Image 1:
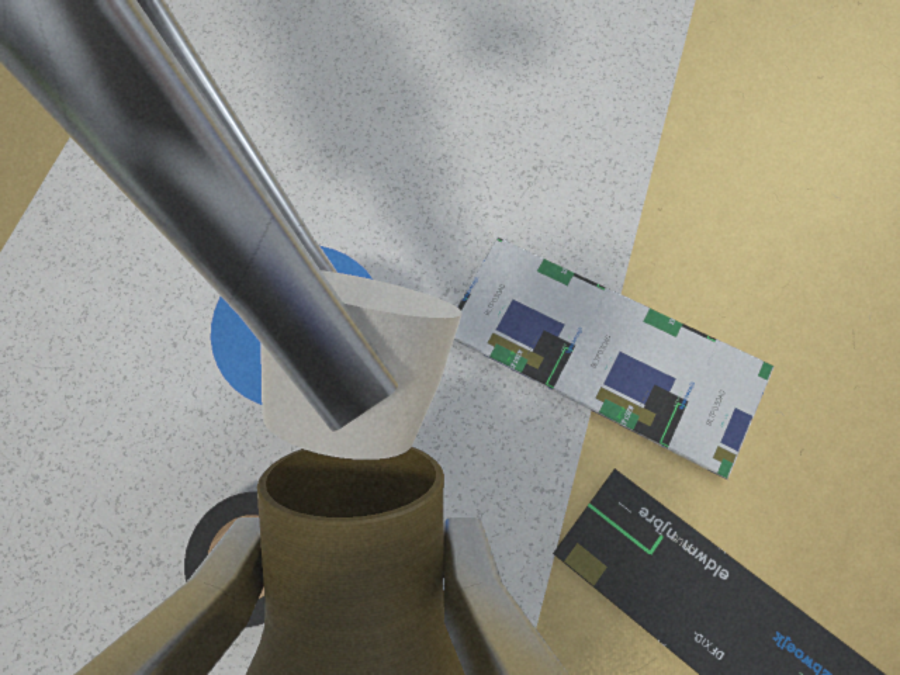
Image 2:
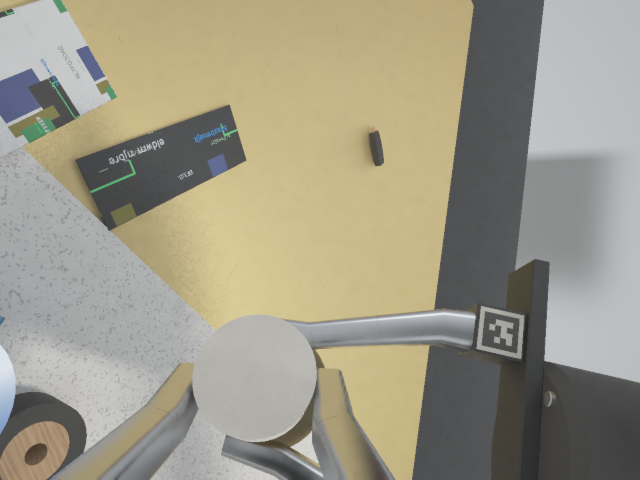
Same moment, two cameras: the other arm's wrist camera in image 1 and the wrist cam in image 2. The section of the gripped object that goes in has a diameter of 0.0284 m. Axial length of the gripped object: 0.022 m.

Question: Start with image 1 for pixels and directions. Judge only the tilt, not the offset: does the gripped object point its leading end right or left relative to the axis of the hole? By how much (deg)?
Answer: 13° left
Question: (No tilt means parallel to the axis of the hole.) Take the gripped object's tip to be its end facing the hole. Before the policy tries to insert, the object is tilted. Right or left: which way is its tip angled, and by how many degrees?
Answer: Left, 13 degrees
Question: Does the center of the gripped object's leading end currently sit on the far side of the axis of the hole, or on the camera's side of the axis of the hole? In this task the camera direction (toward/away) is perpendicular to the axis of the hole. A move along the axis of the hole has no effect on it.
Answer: camera's side
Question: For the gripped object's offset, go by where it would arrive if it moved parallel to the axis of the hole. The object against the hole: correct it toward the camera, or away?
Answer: away
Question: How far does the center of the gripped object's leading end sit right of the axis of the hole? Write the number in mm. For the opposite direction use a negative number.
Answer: -1.8
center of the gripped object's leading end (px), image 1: (339, 425)
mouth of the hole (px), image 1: (352, 474)
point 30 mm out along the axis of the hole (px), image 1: (347, 303)
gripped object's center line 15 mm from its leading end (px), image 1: (357, 337)
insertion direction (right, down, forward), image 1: [-0.01, 0.97, 0.24]
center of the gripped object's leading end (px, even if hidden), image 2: (262, 393)
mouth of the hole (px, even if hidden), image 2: (252, 385)
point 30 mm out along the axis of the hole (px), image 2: (236, 384)
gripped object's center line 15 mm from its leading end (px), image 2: (257, 380)
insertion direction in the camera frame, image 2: [0.00, 0.32, 0.95]
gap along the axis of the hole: 10.8 mm
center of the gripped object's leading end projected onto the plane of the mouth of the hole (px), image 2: (265, 393)
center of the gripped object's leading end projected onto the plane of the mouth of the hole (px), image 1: (341, 486)
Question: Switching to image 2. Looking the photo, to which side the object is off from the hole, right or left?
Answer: Right
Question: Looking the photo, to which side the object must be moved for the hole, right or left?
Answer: Left
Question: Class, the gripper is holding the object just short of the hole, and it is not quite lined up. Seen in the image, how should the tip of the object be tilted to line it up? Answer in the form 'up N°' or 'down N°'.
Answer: up 13°
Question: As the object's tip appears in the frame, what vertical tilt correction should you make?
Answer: Tip tilted up
